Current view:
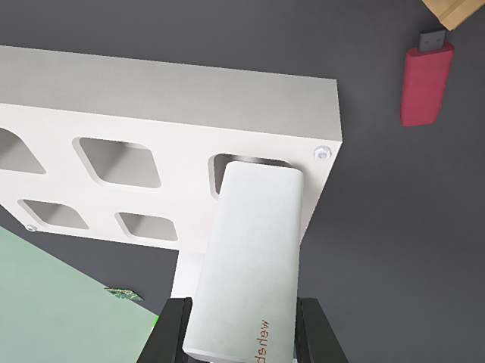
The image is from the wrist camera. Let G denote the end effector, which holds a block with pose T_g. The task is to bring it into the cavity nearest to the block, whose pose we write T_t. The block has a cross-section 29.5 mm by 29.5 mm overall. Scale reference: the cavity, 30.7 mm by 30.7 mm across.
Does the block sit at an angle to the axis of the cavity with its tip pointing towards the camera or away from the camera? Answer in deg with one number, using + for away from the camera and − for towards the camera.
-3
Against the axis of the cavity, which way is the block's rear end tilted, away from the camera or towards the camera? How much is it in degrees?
3° away
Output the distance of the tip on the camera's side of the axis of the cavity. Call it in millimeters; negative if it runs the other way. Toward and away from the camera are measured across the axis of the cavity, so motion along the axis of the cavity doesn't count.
4
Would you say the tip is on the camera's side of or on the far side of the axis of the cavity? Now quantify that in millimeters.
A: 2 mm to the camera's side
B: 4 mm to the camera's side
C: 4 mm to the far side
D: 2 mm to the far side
B
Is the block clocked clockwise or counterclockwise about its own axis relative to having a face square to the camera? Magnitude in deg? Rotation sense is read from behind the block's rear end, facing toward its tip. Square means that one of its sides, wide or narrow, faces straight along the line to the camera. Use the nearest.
1° counterclockwise
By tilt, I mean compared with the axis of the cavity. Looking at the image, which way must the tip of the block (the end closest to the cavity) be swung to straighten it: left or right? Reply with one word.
left
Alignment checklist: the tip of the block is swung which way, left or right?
right
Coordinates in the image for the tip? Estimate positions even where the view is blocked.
(263, 185)
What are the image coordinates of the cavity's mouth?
(249, 184)
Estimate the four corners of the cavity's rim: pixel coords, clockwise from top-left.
(211, 155), (291, 164), (280, 208), (215, 199)
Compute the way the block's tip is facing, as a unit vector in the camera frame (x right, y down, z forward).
[0.16, -0.82, 0.56]
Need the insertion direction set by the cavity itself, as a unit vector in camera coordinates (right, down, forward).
[0.13, -0.79, 0.60]
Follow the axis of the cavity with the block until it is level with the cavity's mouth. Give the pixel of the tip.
(263, 179)
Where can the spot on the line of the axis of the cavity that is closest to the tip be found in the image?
(248, 190)
